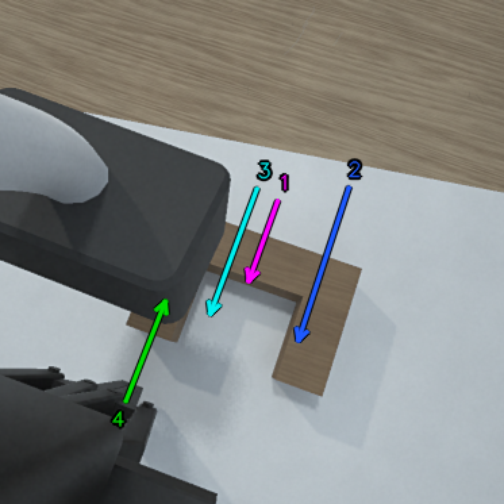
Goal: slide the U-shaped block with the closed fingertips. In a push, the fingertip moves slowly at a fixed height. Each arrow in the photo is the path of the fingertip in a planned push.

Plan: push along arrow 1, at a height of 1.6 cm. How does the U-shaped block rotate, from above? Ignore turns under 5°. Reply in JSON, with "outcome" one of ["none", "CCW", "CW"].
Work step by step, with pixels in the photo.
The push goes from [277, 201] to [248, 280].
In the photo, it goes mostly down.
The center of mass is at [248, 288].
The push's line passes through the center of mass.
Pushing down, through the center of mass, slides it with almost no turn.
Answer: {"outcome": "none"}
